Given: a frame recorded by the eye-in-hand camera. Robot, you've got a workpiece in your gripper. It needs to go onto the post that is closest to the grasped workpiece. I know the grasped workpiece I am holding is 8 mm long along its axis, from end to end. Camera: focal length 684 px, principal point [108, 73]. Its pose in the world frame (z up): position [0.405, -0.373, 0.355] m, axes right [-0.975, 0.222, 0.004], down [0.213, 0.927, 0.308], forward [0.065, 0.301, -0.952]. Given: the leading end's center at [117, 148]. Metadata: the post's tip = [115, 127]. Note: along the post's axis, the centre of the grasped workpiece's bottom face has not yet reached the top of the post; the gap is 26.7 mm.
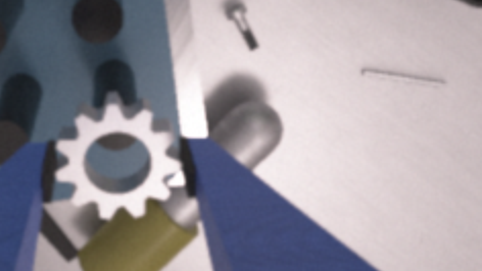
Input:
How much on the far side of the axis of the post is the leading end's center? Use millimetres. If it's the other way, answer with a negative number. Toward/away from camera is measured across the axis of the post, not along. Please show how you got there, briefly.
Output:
Leading end at [117, 148], post at [115, 127]
Gap along the axis ≈ 26.7 mm
Pushed straight on, it lands at [115, 107]
Its miss has a component of 20.1 px toward the camera
Scale that way ≈ 3.42 px/mm
Offset = 20.1 / 3.42 = 5.9 mm
Answer: -5.9
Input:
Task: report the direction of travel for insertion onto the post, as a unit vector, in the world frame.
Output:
[0.00, 0.00, -1.00]
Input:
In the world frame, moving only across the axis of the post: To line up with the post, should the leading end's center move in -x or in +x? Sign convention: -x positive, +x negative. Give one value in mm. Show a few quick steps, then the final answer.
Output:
Move right ≈ -0.1 mm, along [-0.98, 0.19, 0.00]
Move away from the camera ≈ 5.9 mm, along [0.19, 0.98, 0.00]
x: -0.1 × -0.98 + 5.9 × 0.19 = 1.2 mm
Answer: -1.2
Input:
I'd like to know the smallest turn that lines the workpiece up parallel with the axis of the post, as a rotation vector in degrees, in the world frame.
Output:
[0, 0, 0]
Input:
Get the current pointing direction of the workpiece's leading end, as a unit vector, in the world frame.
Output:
[0.00, 0.00, -1.00]
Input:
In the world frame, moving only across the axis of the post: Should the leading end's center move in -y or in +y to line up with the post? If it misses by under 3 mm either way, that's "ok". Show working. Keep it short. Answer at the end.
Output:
Move right ≈ -0.1 mm, along [-0.98, 0.19, 0.00]
Move away from the camera ≈ 5.9 mm, along [0.19, 0.98, 0.00]
y: -0.1 × 0.19 + 5.9 × 0.98 = 5.8 mm
Answer: +y
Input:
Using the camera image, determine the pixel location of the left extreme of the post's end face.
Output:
[90, 128]
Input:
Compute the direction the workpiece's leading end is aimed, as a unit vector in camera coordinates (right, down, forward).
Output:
[0.00, -0.31, 0.95]
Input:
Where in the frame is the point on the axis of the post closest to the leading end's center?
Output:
[117, 171]
